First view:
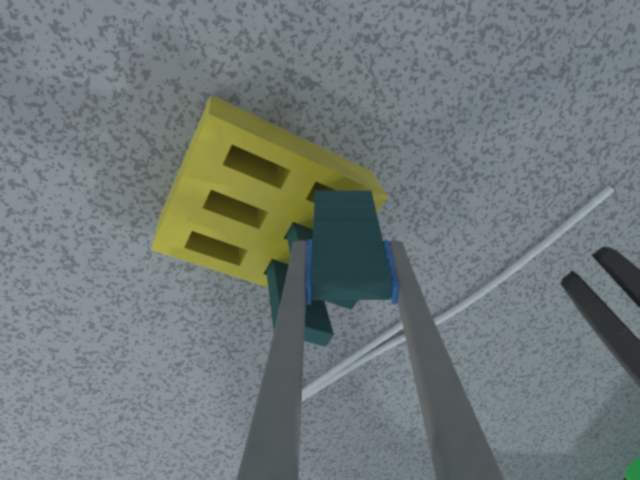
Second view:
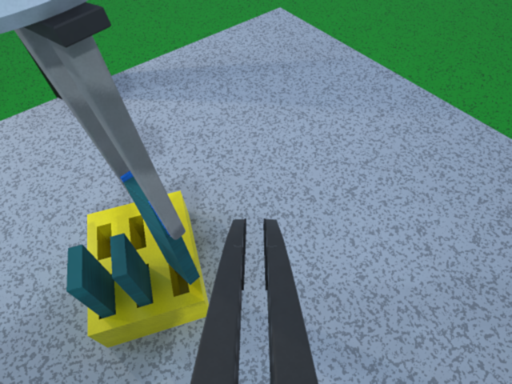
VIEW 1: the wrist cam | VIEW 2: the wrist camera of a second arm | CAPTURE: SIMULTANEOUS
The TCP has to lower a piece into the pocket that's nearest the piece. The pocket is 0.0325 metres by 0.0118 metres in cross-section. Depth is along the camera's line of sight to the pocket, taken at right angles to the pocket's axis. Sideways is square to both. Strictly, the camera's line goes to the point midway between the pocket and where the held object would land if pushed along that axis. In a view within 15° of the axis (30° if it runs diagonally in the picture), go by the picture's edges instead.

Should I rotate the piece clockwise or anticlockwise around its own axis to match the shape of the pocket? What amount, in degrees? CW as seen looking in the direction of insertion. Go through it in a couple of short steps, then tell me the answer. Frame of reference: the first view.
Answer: Across its tip, its midline runs from (315, 198) to (371, 198)
Matched to the pocket, that would run from (318, 185) to (366, 210)
So it's rolled about 29° anticlockwise
=> clockwise, 29 degrees
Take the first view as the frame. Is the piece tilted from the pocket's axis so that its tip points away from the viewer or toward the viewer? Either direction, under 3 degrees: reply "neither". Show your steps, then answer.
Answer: If it were straight, the piece would be seen about 30° from end-on
It's seen about 24° from end-on
Its tail end leans 30 - 24 = 6° toward the viewer, so its tip points away from the viewer
=> away
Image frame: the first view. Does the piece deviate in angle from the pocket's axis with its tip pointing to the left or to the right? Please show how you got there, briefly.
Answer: Tip at (343, 198)
50 mm back along its center line: (347, 245)
If it were straight, that would be at (367, 249)
The difference has a component of 16.8 px to the left
At about 2.3 px/mm, that's 16.8 / 2.3 = 7.3 mm
Its tail end leans asin(7.3 / 50) = 8° that way, so its tip points to the right
=> right
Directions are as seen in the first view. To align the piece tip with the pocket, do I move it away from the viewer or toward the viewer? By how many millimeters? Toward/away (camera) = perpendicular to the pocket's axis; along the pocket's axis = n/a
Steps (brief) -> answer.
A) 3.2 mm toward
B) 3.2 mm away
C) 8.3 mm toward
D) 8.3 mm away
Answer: The first view: tip at (343, 198), pocket at (336, 201)
The second view: tip at (183, 269), pocket at (178, 274)
Let g be the gap along the axis, d the offset away from the first view's camera, and s the offset to the right in the first view
s ≈ 4.0 mm
In the first view it looks -0.3 mm out along the axis: 0.5 g + 0.87 d - 0.01 s = -0.3
In the second view it looks 1.1 mm out along the axis: 0.46 g - 0.52 d - 0.72 s = 1.1
Solving: g = 5.0 mm, d = -3.2 mm
=> B
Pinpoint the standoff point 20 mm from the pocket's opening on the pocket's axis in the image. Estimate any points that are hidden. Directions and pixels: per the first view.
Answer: (344, 219)
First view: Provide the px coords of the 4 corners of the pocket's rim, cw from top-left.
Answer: (315, 181), (366, 203), (355, 220), (305, 199)
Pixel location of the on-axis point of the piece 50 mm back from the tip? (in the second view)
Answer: (161, 226)
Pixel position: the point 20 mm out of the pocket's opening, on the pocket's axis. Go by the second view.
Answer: (171, 263)
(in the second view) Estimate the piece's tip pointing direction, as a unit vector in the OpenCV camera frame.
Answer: [0.13, 0.71, 0.69]
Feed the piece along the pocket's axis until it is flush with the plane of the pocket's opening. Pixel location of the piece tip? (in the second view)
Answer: (184, 272)
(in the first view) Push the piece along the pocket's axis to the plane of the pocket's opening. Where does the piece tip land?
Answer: (341, 193)
